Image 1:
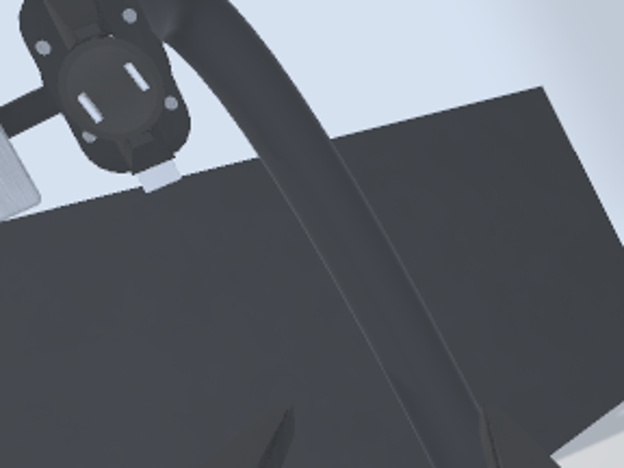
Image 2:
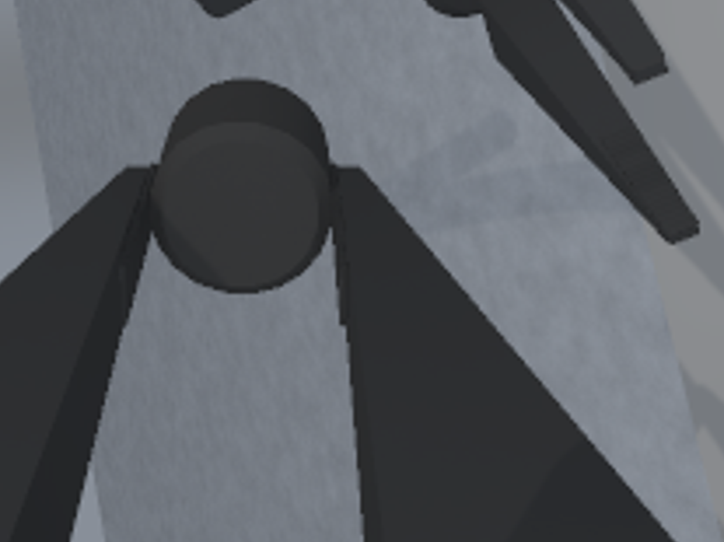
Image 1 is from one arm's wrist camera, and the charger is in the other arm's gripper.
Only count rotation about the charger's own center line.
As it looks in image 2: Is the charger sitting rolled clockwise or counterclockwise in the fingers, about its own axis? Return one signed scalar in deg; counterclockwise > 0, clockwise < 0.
-12
